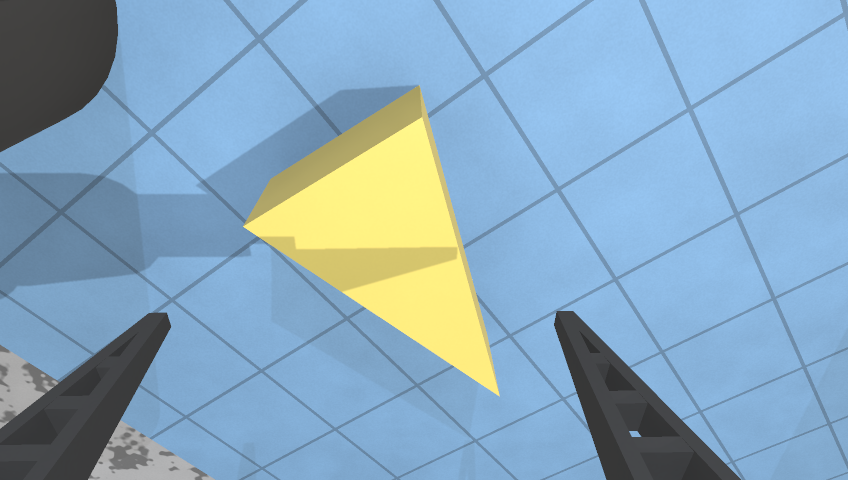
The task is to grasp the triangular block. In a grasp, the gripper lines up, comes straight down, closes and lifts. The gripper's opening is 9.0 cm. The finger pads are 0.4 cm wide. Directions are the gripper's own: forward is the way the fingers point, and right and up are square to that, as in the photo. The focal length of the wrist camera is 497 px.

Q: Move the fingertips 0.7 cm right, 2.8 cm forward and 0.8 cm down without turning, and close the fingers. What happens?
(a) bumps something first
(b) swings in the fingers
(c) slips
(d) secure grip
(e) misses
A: e

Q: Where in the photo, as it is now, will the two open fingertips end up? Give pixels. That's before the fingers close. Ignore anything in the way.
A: (241, 276) and (550, 276)

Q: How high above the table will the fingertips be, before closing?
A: 3.8 cm
